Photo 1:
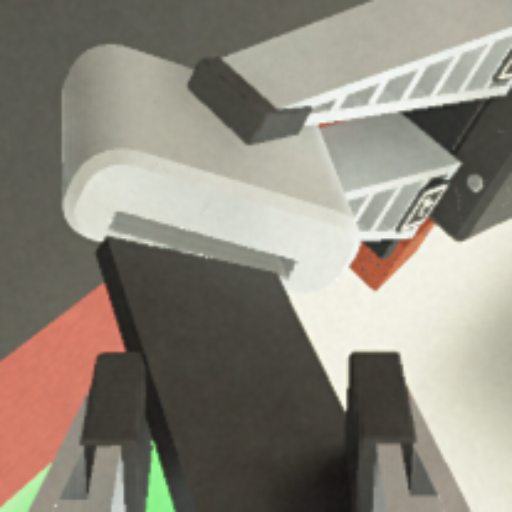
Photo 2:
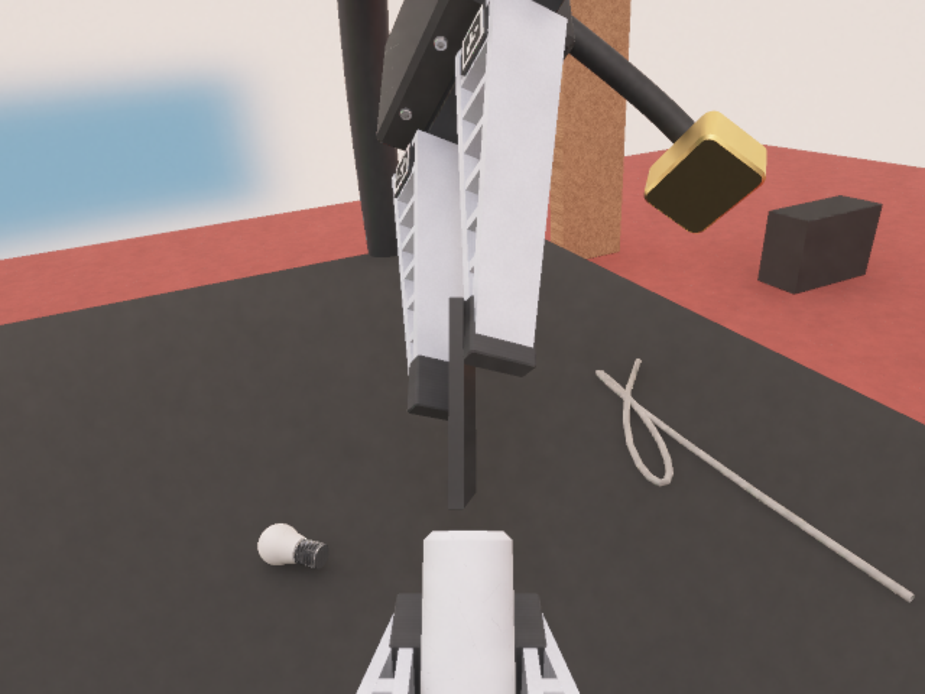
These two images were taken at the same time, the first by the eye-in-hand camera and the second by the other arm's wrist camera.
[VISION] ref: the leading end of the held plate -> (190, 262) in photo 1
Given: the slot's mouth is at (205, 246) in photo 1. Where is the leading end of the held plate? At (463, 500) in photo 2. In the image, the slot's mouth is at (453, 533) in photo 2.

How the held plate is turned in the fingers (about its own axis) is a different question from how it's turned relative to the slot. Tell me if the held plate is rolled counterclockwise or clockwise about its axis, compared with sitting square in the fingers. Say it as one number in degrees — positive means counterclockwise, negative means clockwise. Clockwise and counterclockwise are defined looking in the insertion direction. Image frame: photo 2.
-34
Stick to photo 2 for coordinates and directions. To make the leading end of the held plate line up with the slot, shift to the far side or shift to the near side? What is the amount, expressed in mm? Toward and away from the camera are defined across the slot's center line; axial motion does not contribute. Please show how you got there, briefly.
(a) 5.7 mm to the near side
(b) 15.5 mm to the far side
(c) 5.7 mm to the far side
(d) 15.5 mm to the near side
Photo 2: leading end at (463, 500), slot at (453, 533)
Photo 1: leading end at (190, 262), slot at (205, 246)
Let g be the gap along the axis, d the offset away from photo 2's camera, and s the offset to the right in photo 2
s ≈ 2.9 mm
In photo 2 it looks 9.3 mm out along the axis: 1.0 g - 0.02 d = 9.3
In photo 1 it looks -3.2 mm across the axis (right is positive): -0.84 d + 0.55 s = -3.2
Solving: g = 9.4 mm, d = 5.7 mm
Answer: a
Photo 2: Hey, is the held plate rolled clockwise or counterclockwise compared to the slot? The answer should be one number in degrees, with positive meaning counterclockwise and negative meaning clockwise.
-6
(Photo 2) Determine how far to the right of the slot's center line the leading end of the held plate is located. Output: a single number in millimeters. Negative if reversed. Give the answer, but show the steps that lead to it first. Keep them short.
Leading end at (463, 500), slot at (453, 533)
Gap along the axis ≈ 9.5 mm
Pushed straight in, it lands at (463, 534)
Its miss has a component of 10.2 px right
Scale that way ≈ 3.56 px/mm
Offset = 10.2 / 3.56 = 2.9 mm
Answer: 2.9
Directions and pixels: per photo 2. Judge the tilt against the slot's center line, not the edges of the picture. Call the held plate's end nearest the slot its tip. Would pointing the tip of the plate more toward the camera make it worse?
No
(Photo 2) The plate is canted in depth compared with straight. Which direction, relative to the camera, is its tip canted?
Away from the camera
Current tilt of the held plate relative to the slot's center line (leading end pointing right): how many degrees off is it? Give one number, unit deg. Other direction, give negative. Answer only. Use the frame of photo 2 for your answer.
0
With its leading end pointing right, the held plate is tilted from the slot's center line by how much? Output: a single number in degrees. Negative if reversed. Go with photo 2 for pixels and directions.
0
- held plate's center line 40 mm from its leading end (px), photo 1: (268, 453)
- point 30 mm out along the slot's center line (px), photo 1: (228, 367)
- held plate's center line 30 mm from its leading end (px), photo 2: (463, 396)
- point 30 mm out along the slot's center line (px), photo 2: (454, 426)
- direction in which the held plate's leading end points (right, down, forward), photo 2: [0.00, 1.00, -0.09]
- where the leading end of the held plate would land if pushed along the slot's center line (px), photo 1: (184, 227)
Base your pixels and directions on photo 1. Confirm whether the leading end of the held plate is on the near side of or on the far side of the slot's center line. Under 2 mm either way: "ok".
near side
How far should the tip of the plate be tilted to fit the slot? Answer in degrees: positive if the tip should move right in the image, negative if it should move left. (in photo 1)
+9°
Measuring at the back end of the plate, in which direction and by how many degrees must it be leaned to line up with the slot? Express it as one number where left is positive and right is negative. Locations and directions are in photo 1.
+9°
